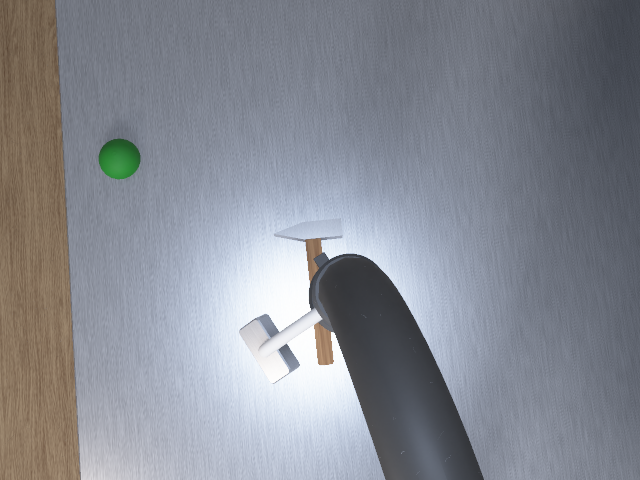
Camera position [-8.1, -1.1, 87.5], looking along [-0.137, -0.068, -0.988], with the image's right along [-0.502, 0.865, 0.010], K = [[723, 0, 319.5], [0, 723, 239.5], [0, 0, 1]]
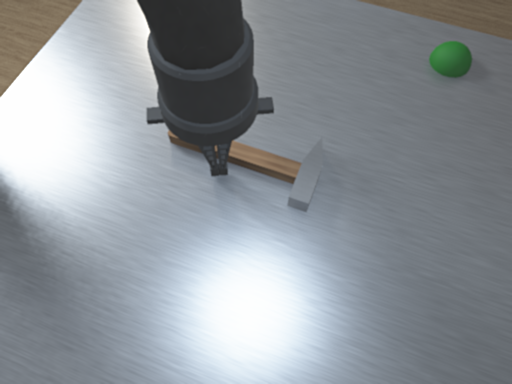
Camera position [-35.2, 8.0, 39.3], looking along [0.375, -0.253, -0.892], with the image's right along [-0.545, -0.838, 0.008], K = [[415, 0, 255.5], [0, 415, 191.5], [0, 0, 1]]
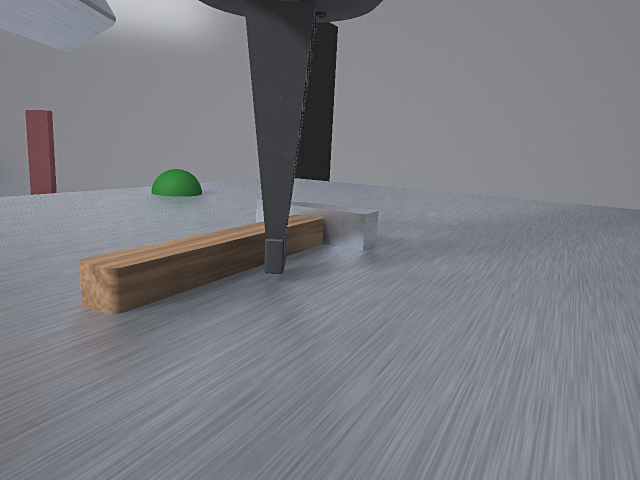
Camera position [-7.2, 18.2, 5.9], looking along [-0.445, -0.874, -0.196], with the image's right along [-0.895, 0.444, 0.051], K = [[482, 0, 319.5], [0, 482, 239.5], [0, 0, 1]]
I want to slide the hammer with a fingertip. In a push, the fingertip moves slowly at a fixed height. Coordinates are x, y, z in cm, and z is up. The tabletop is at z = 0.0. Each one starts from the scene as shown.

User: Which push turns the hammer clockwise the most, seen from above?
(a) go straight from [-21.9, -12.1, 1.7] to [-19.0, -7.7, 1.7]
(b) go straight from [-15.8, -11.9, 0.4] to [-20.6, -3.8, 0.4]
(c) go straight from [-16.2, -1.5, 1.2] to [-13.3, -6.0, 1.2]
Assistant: (c)

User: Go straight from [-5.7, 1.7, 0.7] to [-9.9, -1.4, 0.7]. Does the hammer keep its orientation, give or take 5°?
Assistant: Yes

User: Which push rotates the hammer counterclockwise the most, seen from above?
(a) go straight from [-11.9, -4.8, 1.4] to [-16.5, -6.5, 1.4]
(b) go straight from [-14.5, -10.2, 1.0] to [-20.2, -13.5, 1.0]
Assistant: (a)
